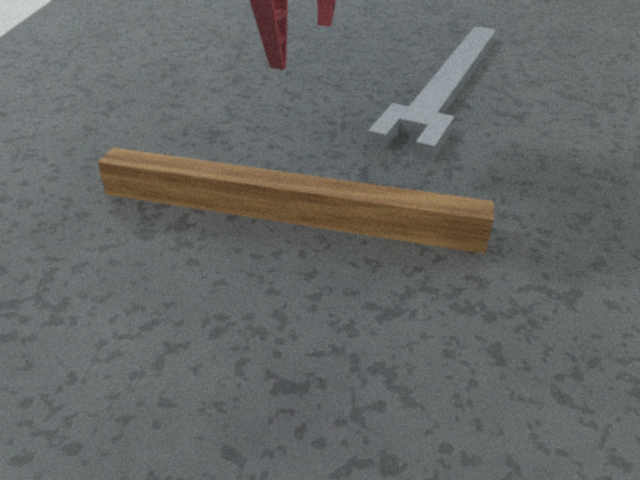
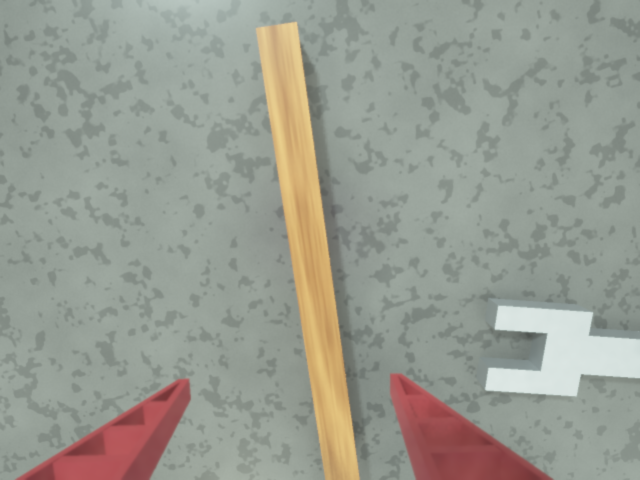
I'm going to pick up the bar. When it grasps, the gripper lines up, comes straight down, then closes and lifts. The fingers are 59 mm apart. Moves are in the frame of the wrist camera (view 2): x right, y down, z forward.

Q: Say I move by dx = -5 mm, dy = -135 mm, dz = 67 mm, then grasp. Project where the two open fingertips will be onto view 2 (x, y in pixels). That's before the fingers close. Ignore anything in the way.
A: (227, 42) and (354, 39)

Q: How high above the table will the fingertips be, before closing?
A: 17 mm

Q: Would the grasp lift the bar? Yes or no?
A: Yes

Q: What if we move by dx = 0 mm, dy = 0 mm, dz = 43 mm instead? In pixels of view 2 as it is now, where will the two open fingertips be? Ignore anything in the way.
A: (224, 349) and (371, 345)

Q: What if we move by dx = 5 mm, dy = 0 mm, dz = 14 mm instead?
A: (217, 373) and (396, 368)

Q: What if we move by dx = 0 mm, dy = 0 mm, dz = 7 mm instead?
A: (197, 380) and (386, 375)

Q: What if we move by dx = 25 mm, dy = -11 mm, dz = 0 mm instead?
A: (273, 352) and (472, 347)
